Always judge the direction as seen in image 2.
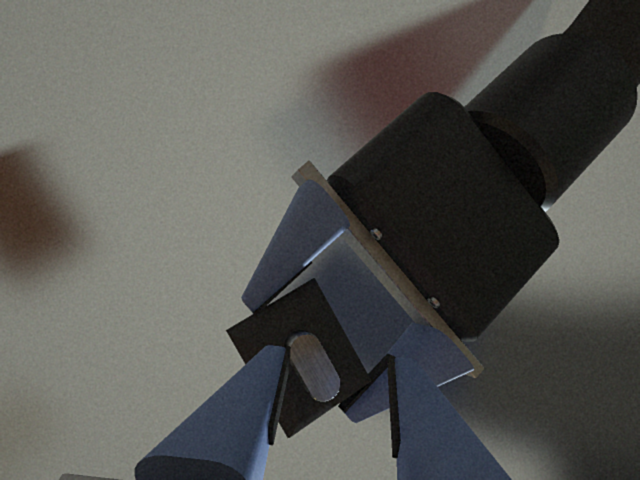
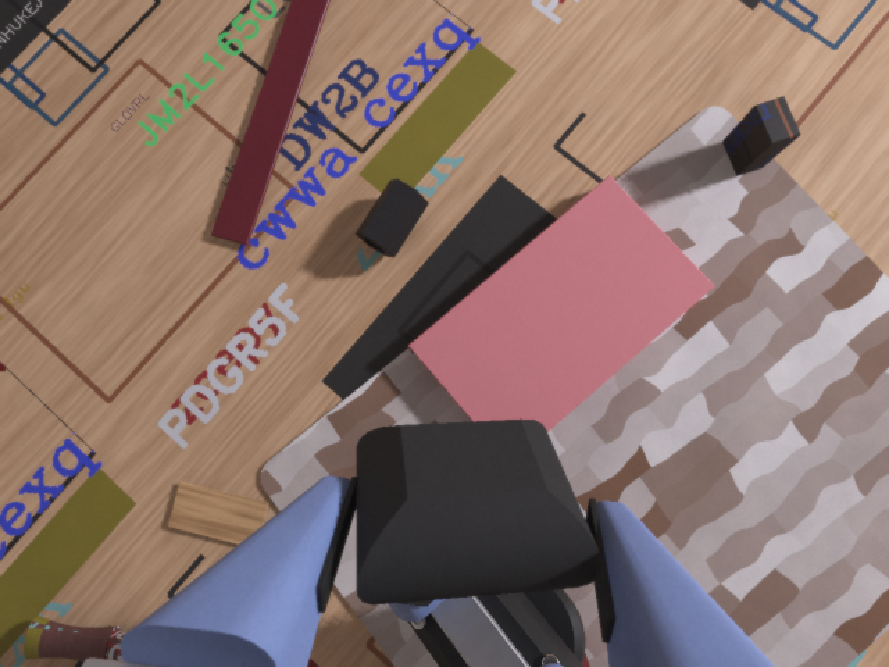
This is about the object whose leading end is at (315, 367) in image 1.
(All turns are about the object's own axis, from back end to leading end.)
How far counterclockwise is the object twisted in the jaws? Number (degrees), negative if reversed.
12
